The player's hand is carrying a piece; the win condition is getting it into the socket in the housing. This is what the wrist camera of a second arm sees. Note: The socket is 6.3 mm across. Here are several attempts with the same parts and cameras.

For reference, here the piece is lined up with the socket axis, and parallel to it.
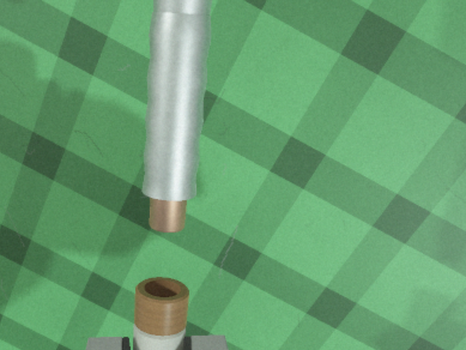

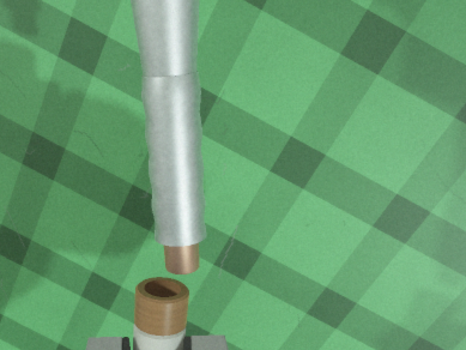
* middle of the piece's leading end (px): [182, 267]

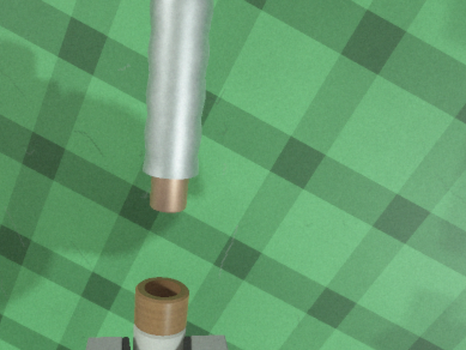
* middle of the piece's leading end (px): [168, 206]

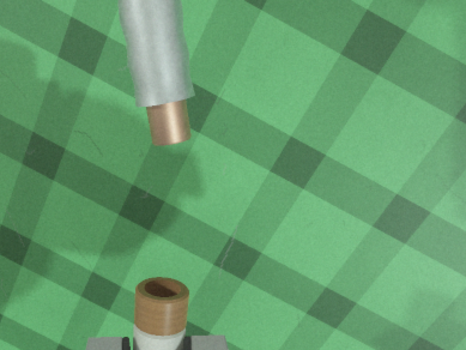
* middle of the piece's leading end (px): [172, 141]

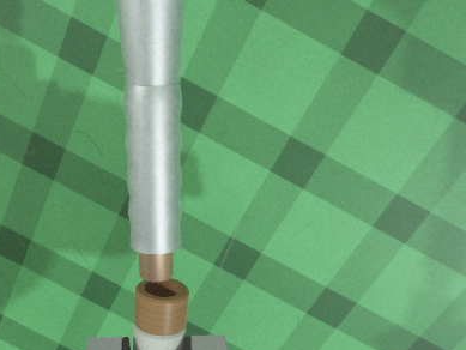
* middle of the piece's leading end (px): [156, 274]

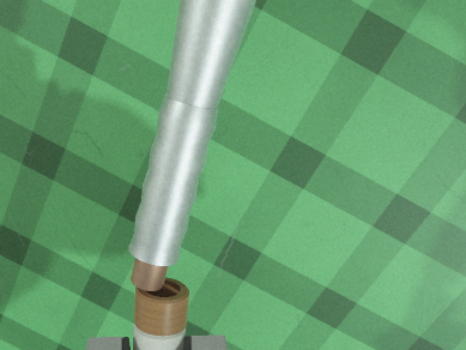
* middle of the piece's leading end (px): [146, 282]

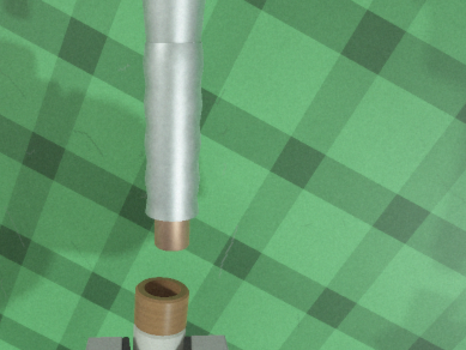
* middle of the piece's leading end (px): [171, 244]

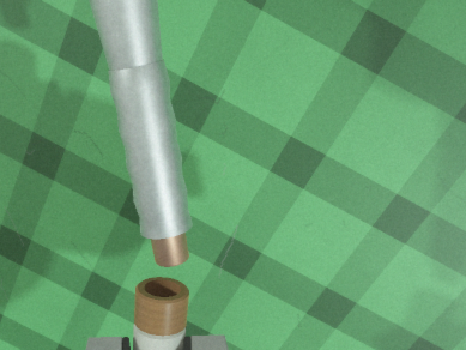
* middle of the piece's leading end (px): [172, 259]
